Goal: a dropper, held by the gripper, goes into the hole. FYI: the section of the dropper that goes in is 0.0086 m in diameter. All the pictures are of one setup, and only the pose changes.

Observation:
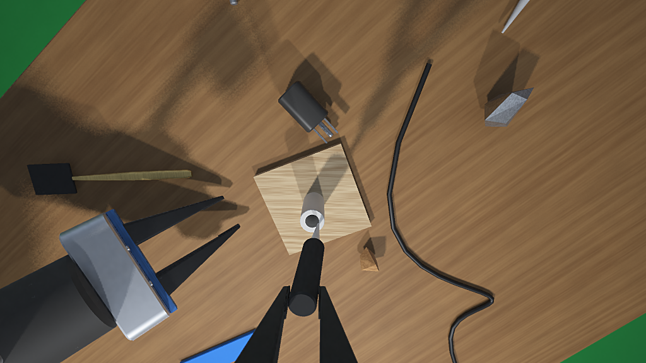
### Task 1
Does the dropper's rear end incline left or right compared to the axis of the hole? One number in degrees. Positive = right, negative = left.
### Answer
-4

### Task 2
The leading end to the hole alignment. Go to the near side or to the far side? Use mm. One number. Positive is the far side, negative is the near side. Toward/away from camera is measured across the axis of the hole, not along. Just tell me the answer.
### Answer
-2.1
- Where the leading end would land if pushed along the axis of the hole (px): [318, 223]

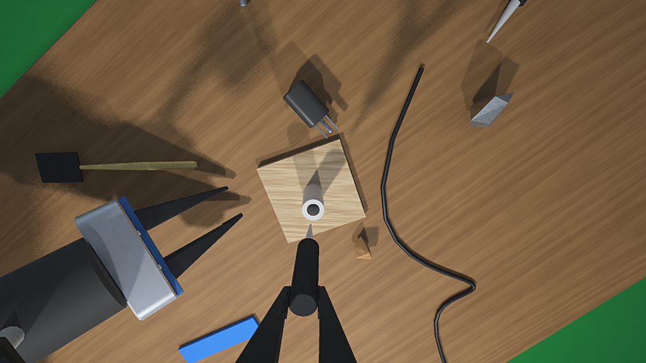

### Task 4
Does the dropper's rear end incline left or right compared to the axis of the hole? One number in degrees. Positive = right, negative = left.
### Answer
-2

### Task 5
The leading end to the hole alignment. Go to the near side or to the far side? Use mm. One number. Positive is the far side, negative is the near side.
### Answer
-4.4
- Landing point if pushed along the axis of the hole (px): [310, 214]

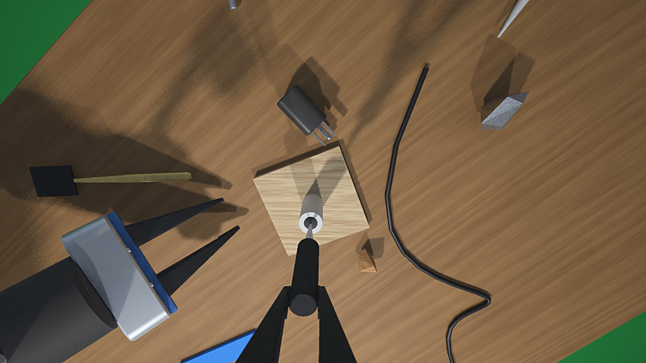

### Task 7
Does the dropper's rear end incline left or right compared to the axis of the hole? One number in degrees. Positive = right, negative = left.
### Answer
0

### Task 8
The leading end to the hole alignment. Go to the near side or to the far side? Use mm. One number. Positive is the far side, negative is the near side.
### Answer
0.0
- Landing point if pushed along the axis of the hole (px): [310, 223]
